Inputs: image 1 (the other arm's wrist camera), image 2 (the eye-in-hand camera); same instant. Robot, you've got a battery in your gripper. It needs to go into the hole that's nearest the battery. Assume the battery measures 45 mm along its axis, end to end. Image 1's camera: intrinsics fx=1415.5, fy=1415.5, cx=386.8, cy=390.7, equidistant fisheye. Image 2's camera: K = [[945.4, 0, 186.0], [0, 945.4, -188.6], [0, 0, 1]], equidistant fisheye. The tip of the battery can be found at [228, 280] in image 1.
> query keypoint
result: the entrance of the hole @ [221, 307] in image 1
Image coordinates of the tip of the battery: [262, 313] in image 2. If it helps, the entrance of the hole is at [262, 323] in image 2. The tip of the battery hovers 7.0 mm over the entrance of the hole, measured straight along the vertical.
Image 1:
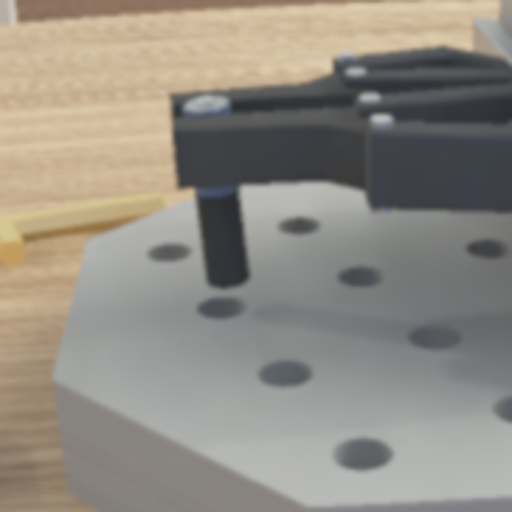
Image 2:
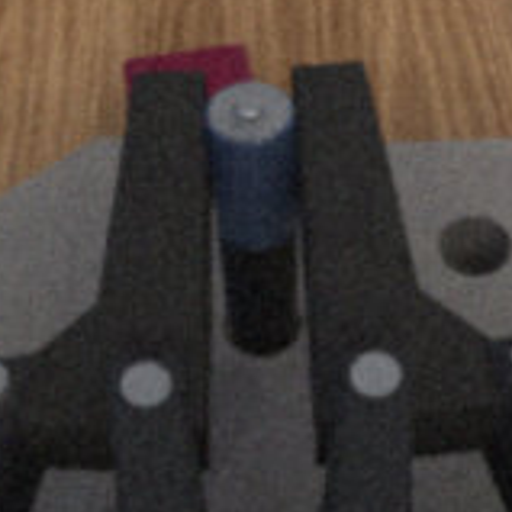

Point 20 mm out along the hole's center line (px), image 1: [217, 229]
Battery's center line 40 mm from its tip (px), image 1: [208, 120]
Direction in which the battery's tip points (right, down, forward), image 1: [0.07, 0.86, 0.51]
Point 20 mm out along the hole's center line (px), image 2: [260, 257]
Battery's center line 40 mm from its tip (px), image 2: [251, 134]
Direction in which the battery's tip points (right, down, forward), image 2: [0.09, 0.89, 0.46]
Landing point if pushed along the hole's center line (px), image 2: [263, 333]
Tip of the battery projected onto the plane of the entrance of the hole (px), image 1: [230, 306]

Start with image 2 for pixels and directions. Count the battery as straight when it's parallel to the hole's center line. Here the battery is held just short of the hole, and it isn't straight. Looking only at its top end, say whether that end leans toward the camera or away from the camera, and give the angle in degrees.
Away from the camera, 4°

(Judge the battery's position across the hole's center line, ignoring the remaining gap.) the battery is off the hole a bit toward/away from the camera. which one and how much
toward, 2 mm

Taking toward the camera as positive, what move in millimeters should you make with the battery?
-2 mm
